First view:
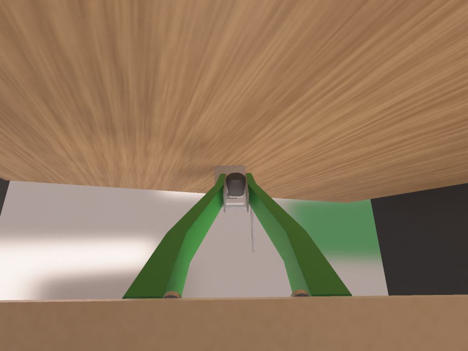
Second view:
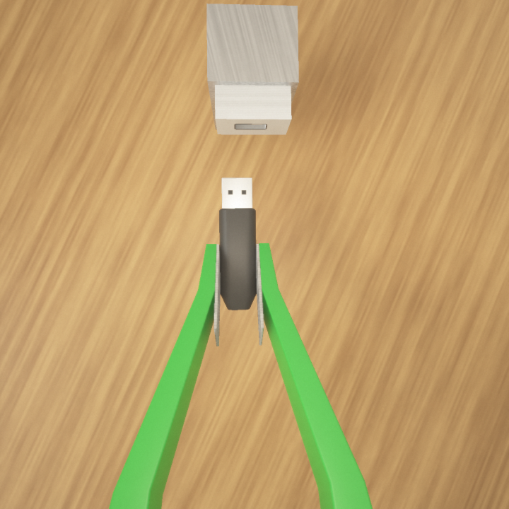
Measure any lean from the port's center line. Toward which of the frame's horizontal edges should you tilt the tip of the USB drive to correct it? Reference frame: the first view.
Toward the top edge
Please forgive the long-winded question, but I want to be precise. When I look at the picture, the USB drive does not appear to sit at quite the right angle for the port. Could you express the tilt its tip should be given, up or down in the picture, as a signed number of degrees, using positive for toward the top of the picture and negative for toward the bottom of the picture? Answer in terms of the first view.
+4°
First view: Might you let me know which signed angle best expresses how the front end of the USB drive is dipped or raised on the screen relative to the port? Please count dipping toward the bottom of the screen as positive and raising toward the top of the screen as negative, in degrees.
+4°
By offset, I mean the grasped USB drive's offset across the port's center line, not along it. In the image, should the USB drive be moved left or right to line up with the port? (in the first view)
Left
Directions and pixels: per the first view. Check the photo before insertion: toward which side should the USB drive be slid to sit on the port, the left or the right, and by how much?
The left, 5.9 mm
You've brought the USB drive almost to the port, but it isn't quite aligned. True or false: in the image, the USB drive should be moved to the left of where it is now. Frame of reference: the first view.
True
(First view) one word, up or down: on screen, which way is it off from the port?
down
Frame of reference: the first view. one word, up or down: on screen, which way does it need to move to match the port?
up
